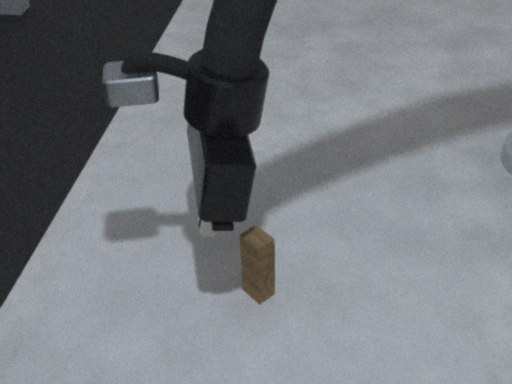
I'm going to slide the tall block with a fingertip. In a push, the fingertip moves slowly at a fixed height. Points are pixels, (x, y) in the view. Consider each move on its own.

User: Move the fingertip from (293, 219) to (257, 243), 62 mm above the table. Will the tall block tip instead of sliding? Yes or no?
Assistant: Yes

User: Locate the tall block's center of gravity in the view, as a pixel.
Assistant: (257, 265)

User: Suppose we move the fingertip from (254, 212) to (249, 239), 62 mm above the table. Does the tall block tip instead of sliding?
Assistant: Yes
